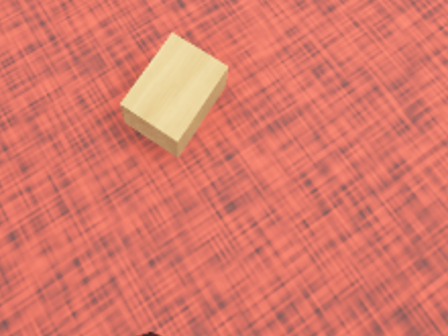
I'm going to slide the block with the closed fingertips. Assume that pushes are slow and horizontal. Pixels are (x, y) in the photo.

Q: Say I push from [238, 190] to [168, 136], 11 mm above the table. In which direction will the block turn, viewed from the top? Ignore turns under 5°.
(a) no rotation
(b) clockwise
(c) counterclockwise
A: b
